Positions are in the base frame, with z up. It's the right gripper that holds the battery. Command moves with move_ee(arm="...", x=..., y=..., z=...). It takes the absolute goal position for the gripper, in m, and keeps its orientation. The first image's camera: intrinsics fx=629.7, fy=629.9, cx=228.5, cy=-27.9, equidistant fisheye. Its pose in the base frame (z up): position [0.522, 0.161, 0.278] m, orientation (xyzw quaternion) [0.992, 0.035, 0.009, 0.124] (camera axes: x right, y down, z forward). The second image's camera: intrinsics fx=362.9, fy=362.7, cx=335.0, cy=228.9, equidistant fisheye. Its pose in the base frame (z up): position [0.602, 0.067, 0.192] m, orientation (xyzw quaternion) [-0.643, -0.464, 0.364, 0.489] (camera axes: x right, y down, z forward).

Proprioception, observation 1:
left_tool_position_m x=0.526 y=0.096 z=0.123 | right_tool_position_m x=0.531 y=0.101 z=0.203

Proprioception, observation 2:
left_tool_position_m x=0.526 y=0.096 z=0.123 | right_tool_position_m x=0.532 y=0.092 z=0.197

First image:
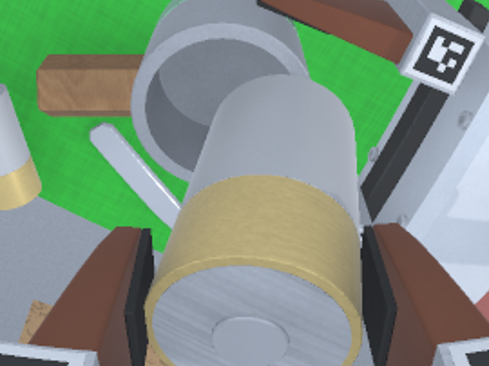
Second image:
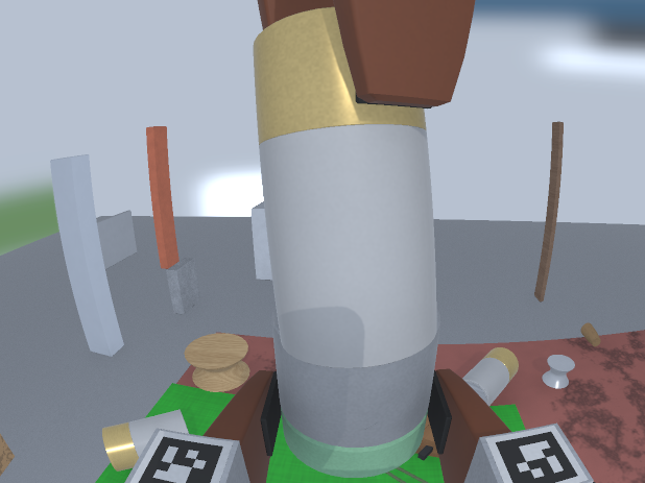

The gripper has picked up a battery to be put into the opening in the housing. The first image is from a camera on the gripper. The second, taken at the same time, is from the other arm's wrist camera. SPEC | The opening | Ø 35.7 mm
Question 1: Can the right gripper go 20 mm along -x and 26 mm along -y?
move_ee(arm="right", x=0.512, y=0.066, z=0.197)
